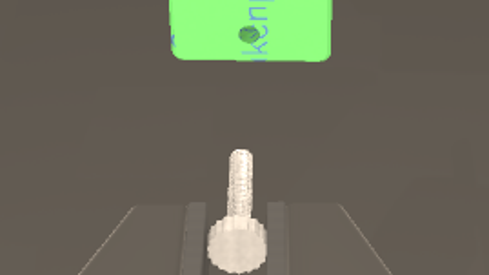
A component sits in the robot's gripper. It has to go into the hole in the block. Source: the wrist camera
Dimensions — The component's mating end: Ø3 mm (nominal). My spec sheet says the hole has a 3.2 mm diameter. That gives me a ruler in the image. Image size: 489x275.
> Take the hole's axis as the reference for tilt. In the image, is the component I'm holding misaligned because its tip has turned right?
No

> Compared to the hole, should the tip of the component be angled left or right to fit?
Right.

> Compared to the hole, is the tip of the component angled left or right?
Left.

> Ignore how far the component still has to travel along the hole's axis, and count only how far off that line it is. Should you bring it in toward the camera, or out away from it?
In toward the camera

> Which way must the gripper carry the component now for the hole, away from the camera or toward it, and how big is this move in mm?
Toward the camera, 1.0 mm.

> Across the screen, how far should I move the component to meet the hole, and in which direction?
0.6 mm to the left

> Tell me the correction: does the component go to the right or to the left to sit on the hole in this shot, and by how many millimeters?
To the left, 0.6 millimeters
